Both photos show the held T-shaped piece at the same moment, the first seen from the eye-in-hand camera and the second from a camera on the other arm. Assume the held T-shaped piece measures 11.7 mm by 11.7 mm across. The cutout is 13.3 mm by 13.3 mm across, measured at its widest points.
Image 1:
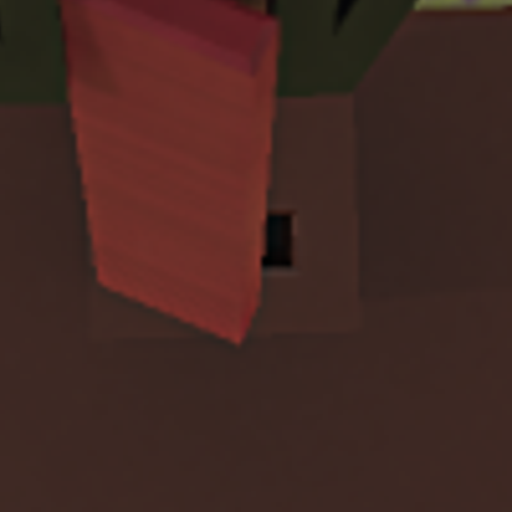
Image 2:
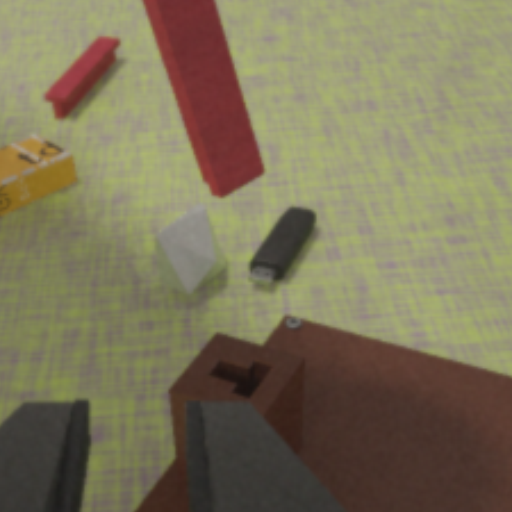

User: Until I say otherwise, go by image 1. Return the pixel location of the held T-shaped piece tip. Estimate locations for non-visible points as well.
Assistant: [200, 247]
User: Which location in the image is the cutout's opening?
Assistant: [221, 200]
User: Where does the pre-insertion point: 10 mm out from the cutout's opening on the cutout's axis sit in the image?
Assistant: [223, 206]
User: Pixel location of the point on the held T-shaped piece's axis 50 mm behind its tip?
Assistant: [198, 52]
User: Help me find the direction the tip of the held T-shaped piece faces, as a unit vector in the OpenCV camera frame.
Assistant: [-0.01, 0.28, 0.96]
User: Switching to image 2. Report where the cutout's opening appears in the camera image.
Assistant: [237, 373]
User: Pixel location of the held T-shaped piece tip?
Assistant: [228, 183]
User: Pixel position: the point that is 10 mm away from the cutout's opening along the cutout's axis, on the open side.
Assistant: [236, 342]
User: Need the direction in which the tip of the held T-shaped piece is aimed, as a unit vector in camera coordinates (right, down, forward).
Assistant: [0.31, 0.77, 0.55]
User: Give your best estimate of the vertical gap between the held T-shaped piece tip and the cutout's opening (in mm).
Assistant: 54 mm
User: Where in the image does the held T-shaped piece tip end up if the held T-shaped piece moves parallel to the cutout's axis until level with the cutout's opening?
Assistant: [235, 380]
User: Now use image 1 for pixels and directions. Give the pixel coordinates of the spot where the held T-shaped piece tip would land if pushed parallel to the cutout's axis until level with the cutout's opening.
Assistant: [195, 210]
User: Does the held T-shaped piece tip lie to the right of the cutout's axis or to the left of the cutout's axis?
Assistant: left
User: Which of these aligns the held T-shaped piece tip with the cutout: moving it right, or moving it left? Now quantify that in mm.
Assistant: right, 2 mm
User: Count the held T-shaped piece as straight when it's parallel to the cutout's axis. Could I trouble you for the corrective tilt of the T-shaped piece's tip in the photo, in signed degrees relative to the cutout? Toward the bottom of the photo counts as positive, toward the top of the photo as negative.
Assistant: -17°
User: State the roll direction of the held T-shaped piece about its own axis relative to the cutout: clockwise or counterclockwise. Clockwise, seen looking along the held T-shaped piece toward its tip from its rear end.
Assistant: clockwise
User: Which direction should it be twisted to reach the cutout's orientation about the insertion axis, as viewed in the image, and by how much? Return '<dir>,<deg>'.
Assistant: counterclockwise,26
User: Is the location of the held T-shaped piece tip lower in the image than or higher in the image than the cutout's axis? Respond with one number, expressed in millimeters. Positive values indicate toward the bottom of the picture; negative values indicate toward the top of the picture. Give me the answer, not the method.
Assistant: 1
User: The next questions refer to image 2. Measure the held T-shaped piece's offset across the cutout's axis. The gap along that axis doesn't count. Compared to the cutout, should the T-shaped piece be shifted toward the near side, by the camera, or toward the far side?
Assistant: Toward the far side, 3 mm.
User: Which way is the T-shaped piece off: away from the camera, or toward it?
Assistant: toward
